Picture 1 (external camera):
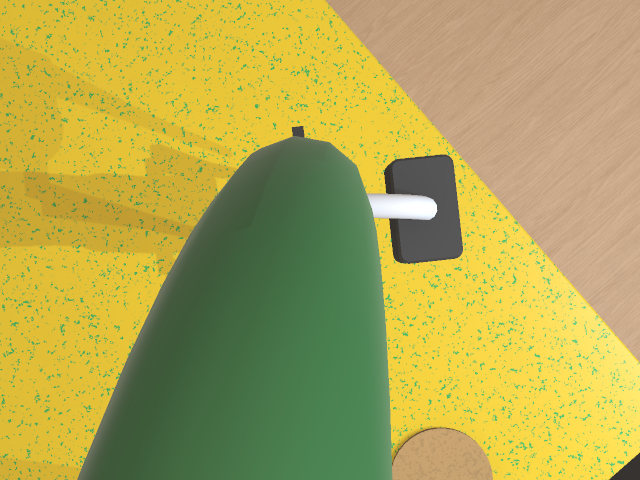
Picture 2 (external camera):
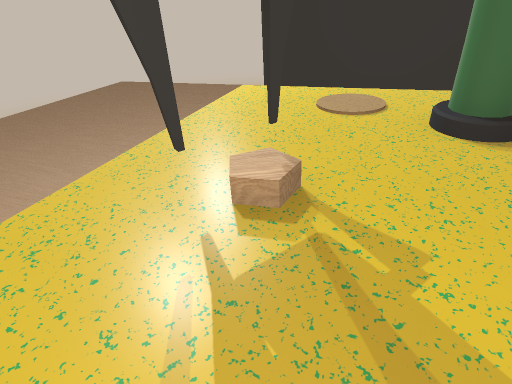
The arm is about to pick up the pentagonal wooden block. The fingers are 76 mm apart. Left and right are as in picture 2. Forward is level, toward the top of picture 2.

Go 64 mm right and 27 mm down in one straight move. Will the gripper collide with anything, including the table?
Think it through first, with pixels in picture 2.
Path of the gripper's tip: [230, 135] to [313, 163]
Height above the table: 45 mm to 18 mm
After 56 mm, a finger hits the pentagonal wooden block at [261, 174].
Answer: Yes.
